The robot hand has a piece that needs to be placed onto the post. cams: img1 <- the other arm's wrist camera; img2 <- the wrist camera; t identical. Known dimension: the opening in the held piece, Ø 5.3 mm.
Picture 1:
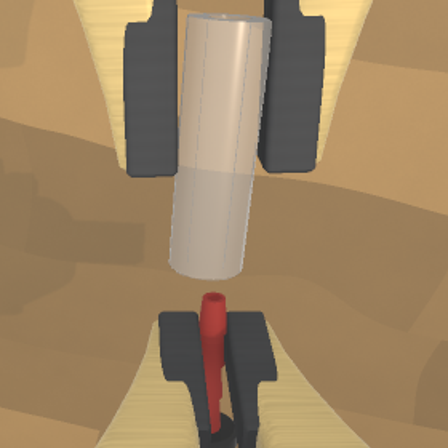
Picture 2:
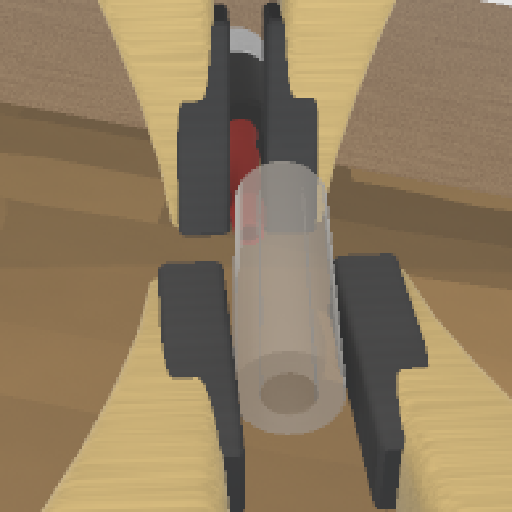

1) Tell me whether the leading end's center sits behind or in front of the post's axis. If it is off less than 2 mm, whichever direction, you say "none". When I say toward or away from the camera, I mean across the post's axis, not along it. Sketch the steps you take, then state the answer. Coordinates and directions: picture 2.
Picture 2: leading end at (280, 199), post at (249, 233)
Picture 1: leading end at (205, 266), post at (214, 297)
Let g be the gap along the axis, d the offset away from picture 2's camera, and s the offset to the right in picture 2
s ≈ 4.2 mm
In picture 2 it looks -3.5 mm out along the axis: 0.55 g + 0.83 d - 0.02 s = -3.5
In picture 1 it looks 4.4 mm out along the axis: 0.89 g + 0.44 d - 0.1 s = 4.4
Solving: g = 11.1 mm, d = -11.5 mm
=> in front
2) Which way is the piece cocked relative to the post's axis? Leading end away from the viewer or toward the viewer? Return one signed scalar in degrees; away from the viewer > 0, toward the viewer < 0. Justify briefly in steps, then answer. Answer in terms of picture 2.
If it were straight, the piece would be seen about 32° from end-on
It's seen about 33° from end-on
Its tail end leans 33 - 32 = 1° away from the viewer, so its leading end points toward the viewer
=> -1
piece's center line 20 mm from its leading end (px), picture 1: (219, 124)
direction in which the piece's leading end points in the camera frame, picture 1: [-0.05, 0.88, 0.46]
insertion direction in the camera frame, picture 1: [0.00, 0.88, 0.48]
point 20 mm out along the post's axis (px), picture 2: (258, 329)
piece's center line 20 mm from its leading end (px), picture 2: (285, 307)
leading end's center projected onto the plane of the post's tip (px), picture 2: (274, 150)
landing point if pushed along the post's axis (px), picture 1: (202, 334)
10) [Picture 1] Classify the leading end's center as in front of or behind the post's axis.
in front
